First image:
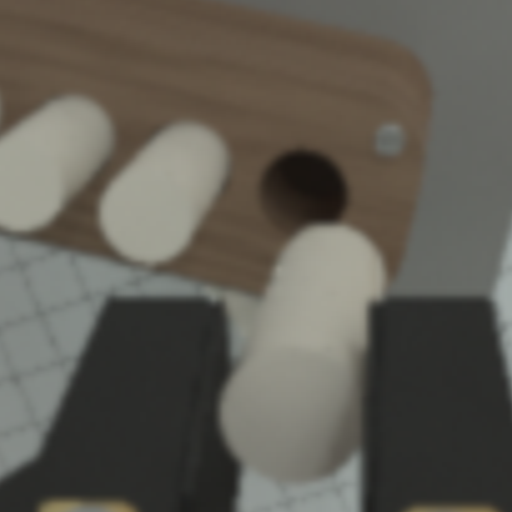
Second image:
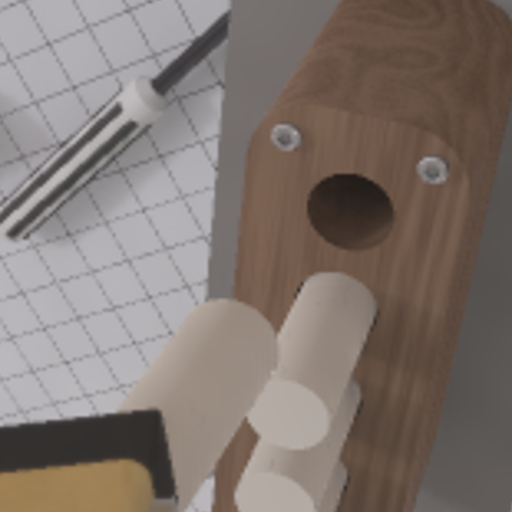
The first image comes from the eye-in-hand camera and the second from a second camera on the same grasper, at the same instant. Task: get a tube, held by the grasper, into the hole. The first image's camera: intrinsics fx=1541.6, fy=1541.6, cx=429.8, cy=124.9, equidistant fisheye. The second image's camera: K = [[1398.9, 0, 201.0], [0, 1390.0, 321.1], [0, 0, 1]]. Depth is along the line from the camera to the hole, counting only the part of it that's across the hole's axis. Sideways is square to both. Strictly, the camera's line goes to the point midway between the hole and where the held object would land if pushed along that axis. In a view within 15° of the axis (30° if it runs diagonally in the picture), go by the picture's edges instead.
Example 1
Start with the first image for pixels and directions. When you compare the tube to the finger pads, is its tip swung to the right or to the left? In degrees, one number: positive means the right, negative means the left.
0

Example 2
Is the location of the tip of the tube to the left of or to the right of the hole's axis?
right

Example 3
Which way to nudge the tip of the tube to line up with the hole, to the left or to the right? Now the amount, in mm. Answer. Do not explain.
left, 7 mm

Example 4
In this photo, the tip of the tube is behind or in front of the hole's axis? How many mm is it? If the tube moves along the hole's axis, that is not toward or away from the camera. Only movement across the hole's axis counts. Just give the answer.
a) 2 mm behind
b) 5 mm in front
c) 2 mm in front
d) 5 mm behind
b

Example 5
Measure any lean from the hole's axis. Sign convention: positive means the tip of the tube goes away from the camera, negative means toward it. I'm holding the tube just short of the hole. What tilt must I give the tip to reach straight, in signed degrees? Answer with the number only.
-4

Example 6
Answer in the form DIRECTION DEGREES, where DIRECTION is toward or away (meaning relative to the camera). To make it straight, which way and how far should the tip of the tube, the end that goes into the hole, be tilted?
toward 4

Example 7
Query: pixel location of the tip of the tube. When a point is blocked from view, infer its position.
[331, 274]

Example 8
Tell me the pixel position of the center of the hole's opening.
[303, 193]

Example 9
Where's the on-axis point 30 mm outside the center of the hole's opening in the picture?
[275, 257]

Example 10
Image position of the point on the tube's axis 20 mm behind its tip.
[317, 323]

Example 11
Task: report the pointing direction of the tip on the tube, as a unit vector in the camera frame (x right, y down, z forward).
[0.00, -0.14, 0.99]

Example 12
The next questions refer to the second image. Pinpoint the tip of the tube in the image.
[234, 338]

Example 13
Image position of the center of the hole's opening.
[350, 212]

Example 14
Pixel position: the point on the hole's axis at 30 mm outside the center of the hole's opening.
[292, 332]

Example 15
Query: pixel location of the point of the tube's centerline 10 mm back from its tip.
[200, 387]

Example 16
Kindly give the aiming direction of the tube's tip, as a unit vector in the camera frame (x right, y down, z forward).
[0.39, -0.52, 0.76]

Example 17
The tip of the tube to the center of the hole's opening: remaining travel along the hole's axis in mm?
43 mm

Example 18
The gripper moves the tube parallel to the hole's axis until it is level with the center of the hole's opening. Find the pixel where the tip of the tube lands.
[330, 163]

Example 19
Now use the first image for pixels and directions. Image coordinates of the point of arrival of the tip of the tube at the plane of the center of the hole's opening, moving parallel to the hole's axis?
[359, 178]
